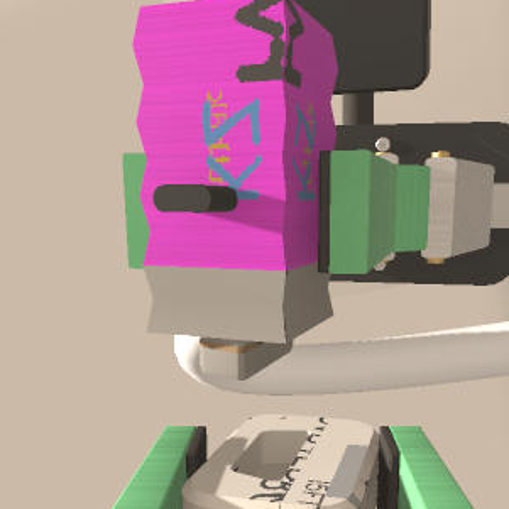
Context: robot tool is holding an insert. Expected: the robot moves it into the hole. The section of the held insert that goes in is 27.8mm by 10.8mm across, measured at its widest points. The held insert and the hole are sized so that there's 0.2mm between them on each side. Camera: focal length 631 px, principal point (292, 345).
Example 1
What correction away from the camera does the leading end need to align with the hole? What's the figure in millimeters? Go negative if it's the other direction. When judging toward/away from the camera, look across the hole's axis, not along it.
-1.5
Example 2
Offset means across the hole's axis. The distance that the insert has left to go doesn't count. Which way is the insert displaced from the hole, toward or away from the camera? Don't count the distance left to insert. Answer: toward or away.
away
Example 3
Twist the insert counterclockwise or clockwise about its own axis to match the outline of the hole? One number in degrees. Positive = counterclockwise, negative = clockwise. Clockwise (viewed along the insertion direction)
5
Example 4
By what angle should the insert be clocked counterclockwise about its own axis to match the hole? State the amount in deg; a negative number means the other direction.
5
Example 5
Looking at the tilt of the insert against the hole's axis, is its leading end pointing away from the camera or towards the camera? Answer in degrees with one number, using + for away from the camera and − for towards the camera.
0
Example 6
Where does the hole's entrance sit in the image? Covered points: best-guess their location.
(271, 451)
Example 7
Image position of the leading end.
(247, 362)
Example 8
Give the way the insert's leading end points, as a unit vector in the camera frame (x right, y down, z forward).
[0.00, 0.98, 0.22]
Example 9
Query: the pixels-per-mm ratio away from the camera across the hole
1.8
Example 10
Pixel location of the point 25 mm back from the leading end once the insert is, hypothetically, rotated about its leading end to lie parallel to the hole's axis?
(245, 239)
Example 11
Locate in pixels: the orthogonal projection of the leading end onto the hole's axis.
(271, 363)
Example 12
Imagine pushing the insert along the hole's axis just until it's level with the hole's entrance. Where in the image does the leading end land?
(248, 449)
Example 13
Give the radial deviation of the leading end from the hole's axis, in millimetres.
5.1
